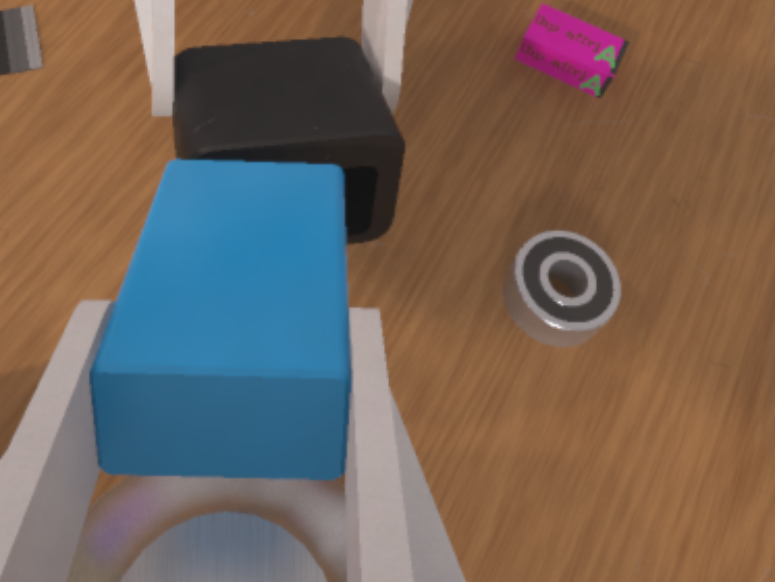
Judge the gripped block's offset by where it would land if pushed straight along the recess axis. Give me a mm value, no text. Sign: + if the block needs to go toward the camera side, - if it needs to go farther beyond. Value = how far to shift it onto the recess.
-14
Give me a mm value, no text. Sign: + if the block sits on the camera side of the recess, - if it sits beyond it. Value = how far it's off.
14
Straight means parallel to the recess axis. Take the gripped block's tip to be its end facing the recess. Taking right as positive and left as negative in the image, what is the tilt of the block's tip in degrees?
10.2°
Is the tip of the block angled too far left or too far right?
Too far right
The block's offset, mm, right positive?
-8 mm
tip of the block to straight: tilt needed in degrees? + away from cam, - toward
-16.9°
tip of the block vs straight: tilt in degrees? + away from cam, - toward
+16.9°
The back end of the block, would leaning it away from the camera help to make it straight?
Yes
